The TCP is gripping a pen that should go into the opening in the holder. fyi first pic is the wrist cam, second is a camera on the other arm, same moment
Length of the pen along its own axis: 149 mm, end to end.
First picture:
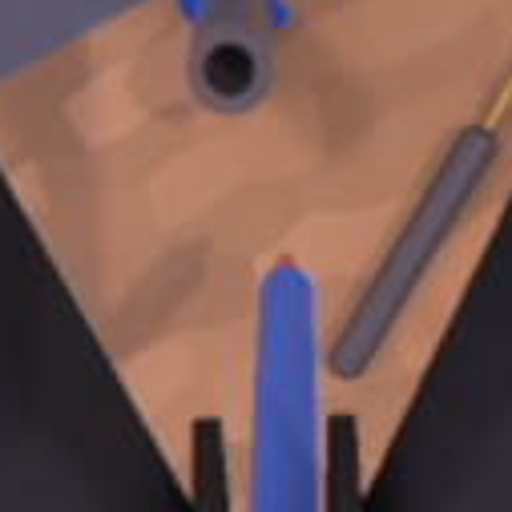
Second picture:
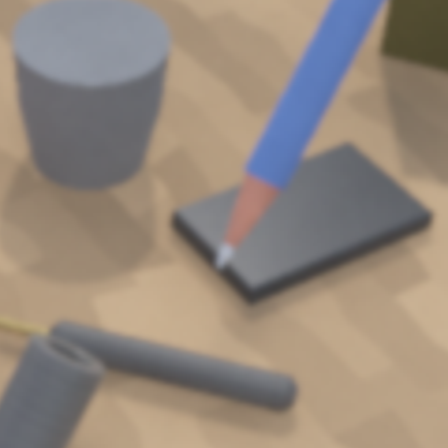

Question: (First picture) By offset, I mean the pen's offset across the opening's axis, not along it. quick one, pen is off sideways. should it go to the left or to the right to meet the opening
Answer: to the left
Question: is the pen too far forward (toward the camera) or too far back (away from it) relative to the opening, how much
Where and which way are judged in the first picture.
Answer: too far back, 21 mm
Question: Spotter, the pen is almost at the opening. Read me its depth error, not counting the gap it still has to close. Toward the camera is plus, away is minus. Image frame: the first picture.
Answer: -21 mm
